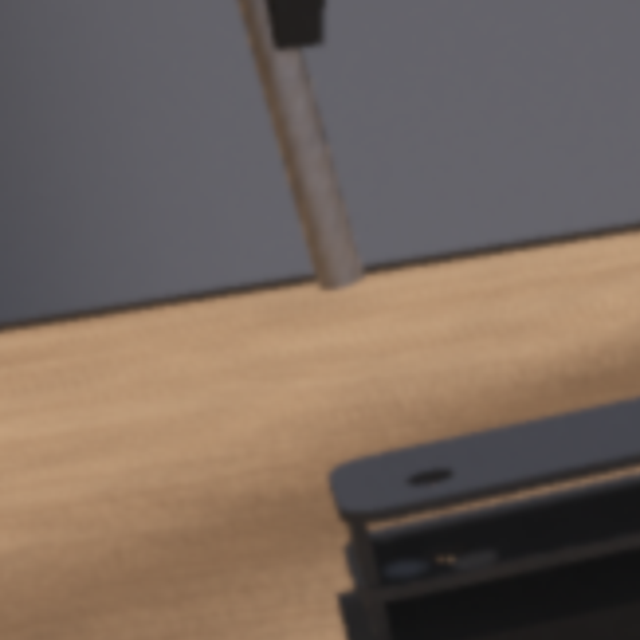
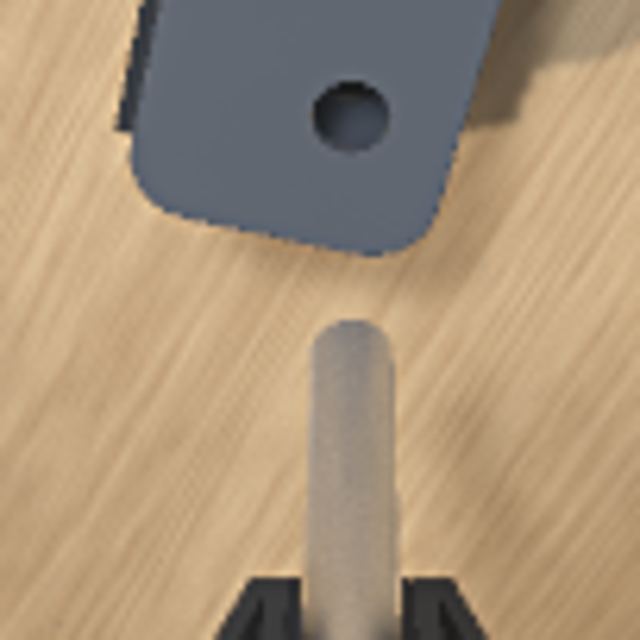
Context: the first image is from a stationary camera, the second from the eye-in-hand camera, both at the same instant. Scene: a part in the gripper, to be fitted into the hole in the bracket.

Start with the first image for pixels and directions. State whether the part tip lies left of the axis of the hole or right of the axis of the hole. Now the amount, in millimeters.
9.2 mm left
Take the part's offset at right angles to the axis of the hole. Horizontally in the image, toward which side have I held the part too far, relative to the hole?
The left.
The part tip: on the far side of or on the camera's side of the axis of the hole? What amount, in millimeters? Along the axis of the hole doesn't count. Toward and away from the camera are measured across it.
3.1 mm to the camera's side
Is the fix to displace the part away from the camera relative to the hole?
Yes
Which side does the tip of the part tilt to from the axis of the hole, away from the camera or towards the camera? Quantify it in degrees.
1 degree away
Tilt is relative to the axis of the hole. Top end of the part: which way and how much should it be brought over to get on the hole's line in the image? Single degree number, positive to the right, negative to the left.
4°
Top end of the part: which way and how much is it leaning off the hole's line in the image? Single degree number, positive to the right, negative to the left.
-4°
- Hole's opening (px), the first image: [429, 477]
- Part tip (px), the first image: [341, 282]
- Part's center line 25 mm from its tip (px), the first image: [306, 154]
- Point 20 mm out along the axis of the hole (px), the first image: [410, 380]
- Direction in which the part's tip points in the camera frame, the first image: [0.24, 0.87, 0.44]
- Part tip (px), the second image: [352, 353]
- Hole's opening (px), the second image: [351, 117]
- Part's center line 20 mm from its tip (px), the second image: [351, 466]
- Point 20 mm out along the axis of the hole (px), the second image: [350, 187]
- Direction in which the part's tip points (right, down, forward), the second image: [-0.04, -0.62, 0.78]
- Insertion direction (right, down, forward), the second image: [-0.04, -0.57, 0.82]
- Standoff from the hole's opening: 41.9 mm
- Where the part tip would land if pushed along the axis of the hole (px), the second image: [353, 185]
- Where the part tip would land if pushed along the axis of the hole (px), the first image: [385, 490]
